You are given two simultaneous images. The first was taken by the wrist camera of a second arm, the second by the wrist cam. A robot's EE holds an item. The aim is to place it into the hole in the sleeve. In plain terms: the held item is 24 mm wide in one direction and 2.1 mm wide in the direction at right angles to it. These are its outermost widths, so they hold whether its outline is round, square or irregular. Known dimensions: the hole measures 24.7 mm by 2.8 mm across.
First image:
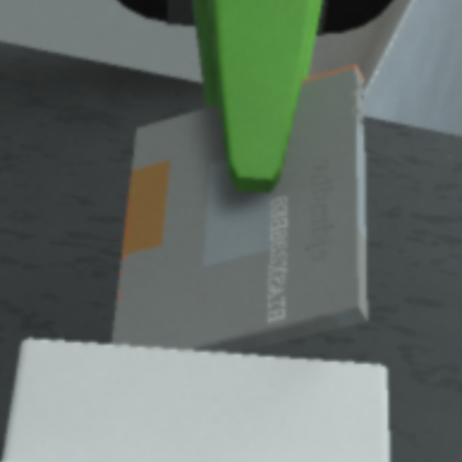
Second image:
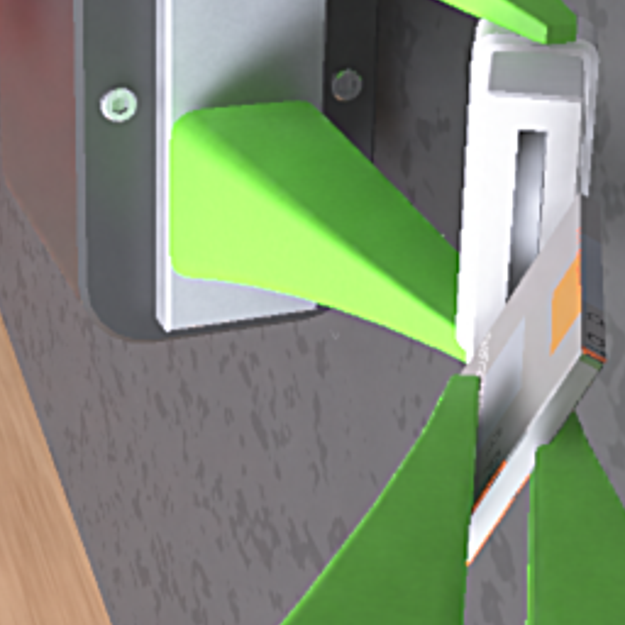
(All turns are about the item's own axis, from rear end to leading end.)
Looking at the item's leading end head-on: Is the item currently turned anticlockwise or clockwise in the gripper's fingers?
anticlockwise
